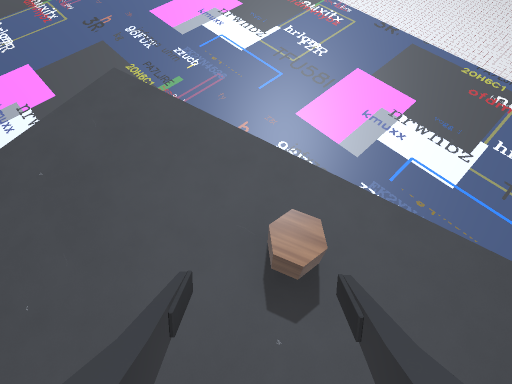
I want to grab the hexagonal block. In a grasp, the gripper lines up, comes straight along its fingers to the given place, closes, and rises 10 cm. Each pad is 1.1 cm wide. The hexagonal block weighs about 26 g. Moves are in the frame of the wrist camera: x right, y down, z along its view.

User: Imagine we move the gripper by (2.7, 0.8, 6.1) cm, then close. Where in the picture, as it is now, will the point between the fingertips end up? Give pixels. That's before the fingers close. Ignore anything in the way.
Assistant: (302, 266)

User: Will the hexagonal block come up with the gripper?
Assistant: No

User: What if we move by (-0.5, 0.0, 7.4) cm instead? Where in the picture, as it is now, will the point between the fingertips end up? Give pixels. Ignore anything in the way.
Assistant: (255, 250)

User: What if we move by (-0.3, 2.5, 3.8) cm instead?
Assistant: (256, 305)

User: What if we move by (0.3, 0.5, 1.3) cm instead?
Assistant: (270, 284)
